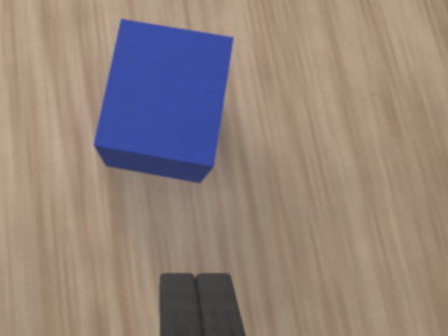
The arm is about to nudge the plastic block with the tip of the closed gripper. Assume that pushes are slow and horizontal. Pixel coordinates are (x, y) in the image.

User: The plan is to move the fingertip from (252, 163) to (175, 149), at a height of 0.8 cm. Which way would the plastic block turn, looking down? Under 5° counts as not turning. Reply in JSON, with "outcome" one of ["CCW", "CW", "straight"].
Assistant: {"outcome": "CW"}
